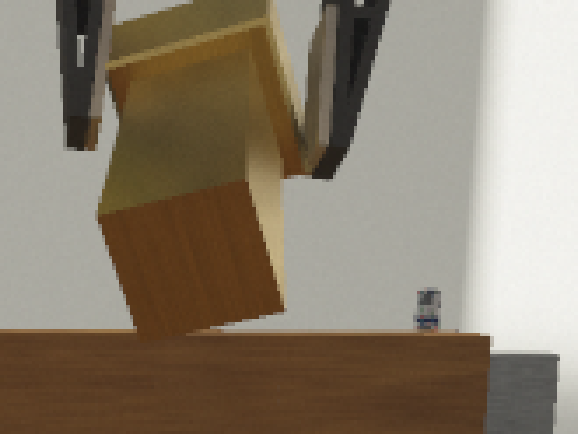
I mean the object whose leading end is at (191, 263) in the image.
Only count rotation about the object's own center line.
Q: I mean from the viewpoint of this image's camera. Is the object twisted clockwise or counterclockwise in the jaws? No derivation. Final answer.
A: counterclockwise
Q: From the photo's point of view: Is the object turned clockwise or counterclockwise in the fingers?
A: counterclockwise
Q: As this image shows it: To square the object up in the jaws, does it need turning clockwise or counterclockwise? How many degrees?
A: 25° clockwise
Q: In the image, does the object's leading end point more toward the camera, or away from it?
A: toward
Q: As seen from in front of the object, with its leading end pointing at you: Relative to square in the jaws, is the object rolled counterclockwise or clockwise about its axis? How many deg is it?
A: 25° counterclockwise
